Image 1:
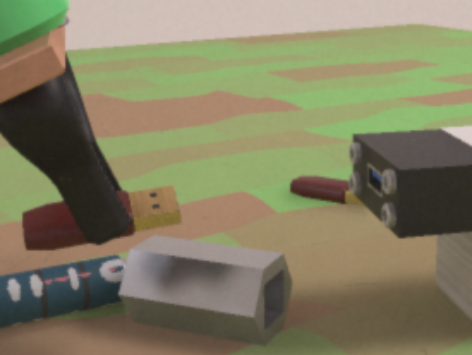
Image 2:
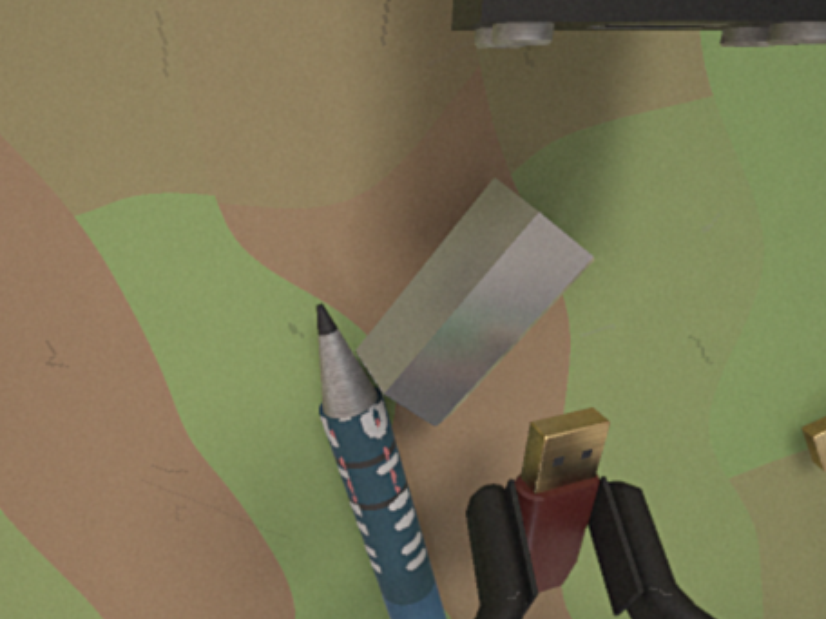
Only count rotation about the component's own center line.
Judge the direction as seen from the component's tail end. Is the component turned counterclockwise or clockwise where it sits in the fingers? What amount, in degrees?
17° clockwise
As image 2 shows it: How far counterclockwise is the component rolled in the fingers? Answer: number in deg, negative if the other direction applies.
+17
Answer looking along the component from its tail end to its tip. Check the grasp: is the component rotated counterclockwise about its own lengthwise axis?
No
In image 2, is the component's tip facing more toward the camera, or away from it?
Toward
